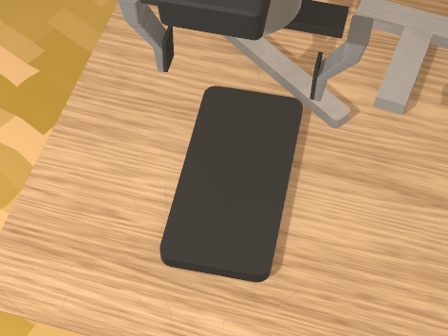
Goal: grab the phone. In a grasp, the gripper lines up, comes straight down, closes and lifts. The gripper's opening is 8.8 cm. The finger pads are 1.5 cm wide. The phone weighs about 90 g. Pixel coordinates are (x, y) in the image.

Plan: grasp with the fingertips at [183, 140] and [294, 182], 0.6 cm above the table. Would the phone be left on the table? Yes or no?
No
